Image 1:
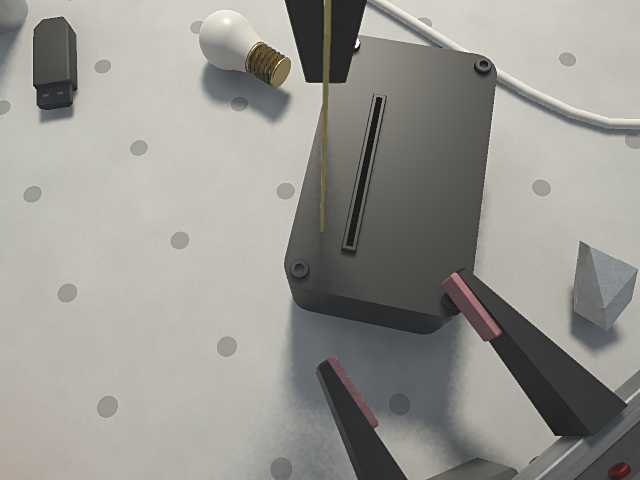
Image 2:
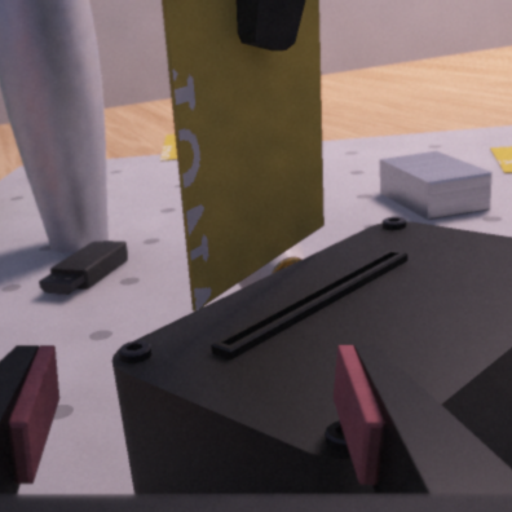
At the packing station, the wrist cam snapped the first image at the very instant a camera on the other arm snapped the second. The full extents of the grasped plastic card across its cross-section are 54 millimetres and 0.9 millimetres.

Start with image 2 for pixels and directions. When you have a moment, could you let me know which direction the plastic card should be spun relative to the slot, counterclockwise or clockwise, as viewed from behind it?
Clockwise

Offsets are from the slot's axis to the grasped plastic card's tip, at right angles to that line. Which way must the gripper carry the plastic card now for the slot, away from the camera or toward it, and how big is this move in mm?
Toward the camera, 9.6 mm.

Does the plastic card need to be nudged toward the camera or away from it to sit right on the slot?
Toward it

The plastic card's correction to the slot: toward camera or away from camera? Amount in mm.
Toward camera, 9.6 mm.

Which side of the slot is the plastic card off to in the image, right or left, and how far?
Left, 10.6 mm

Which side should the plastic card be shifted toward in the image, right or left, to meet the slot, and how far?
Right, 10.6 mm
